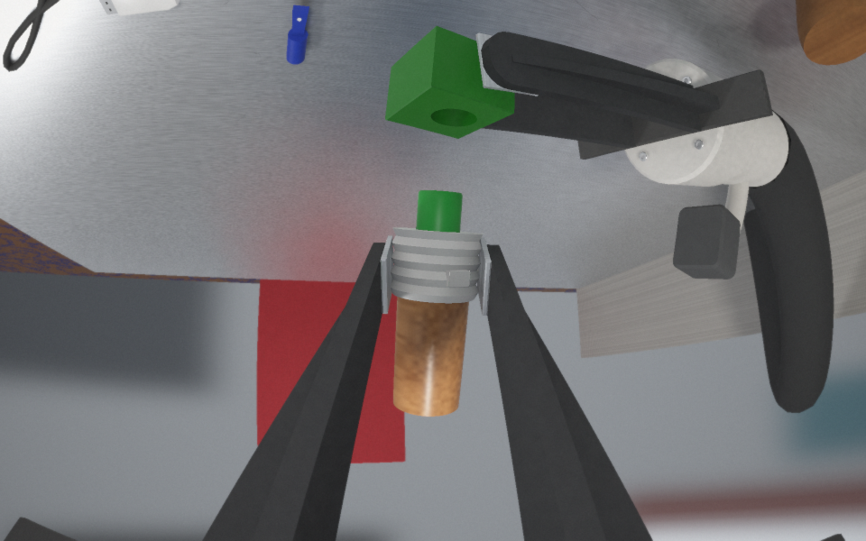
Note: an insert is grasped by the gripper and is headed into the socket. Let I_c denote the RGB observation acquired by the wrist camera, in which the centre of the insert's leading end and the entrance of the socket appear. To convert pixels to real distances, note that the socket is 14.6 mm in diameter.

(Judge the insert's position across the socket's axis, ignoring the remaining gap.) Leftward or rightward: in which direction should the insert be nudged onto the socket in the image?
Rightward
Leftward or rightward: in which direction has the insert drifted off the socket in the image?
Leftward
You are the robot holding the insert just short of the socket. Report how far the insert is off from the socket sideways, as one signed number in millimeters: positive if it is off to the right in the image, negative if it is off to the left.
-2.5 mm
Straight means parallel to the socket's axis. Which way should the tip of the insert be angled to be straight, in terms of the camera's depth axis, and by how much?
Away from the camera, 10°
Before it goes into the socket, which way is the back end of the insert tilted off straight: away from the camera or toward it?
The back end is tilted 10° away from the camera.
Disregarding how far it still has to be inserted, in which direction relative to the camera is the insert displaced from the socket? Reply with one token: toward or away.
away
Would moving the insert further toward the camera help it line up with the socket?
Yes
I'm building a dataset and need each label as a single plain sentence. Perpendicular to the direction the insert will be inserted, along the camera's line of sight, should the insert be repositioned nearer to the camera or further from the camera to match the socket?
It should be repositioned nearer to the camera.
